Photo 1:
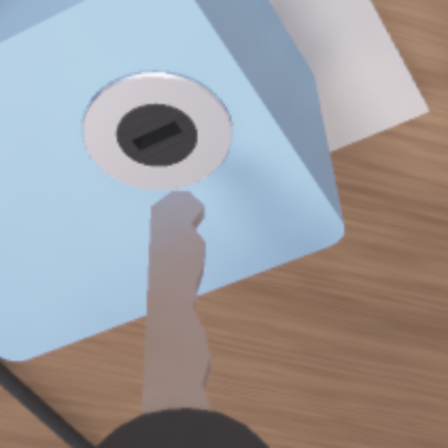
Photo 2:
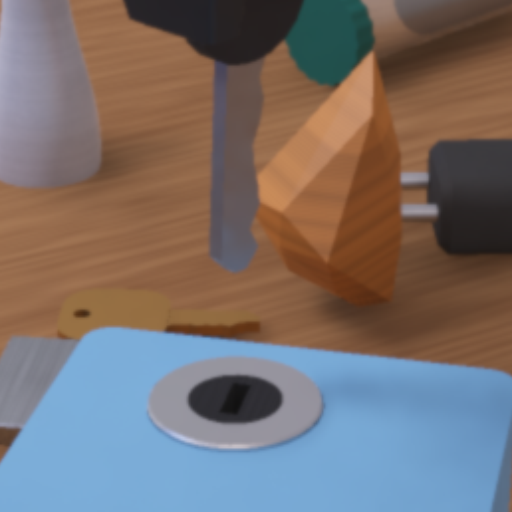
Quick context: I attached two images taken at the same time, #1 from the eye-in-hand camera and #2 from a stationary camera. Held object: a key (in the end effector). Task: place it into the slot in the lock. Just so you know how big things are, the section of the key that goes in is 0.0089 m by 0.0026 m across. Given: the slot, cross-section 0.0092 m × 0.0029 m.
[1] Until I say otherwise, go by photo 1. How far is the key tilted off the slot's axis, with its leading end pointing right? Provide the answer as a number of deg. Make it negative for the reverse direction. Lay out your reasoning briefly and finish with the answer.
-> Leading end at (180, 196)
30 mm back along its center line: (180, 387)
If it were straight, that would be at (169, 385)
The difference has a component of 10.8 px right
At about 8.35 px/mm, that's 10.8 / 8.35 = 1.3 mm
Its tail end leans asin(1.3 / 30) = 2° that way, so its leading end points left
Answer: -2
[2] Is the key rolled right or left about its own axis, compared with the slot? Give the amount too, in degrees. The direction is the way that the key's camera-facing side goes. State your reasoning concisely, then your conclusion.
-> Across its leading end, its midline runs from (171, 197) to (188, 196)
Matched to the slot, that would run from (172, 200) to (187, 193)
So it's rolled about 30° right
Answer: 30° right
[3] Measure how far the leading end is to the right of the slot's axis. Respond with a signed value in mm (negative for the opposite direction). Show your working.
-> Leading end at (180, 196), slot at (156, 135)
Gap along the axis ≈ 19.3 mm
Pushed straight in, it lands at (184, 116)
Its miss has a component of 26.0 px right
Scale that way ≈ 5.56 px/mm
Offset = 26.0 / 5.56 = 4.7 mm
Answer: 4.7
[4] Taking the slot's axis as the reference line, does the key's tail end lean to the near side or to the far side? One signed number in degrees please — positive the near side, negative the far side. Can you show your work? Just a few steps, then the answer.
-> Leading end at (180, 196)
30 mm back along its center line: (180, 387)
If it were straight, that would be at (169, 385)
The difference has a component of 1.6 px to the far side
At about 5.14 px/mm, that's 1.6 / 5.14 = 0.3 mm
Its tail end leans asin(0.3 / 30) = 1° that way, so its leading end points to the near side
Answer: -1
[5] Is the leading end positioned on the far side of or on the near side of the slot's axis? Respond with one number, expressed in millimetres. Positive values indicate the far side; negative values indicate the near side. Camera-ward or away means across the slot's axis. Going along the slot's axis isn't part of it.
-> -5.0
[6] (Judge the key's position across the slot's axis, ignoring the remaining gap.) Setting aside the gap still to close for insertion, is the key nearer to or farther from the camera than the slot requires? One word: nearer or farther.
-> nearer
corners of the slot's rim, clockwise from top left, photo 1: (131, 140), (174, 120), (182, 131), (139, 150)
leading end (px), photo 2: (234, 267)
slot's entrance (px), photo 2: (235, 398)
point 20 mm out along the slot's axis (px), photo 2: (234, 284)
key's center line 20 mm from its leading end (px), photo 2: (239, 146)
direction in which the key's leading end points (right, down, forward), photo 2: [-0.04, 0.89, 0.45]
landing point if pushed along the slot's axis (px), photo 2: (236, 376)
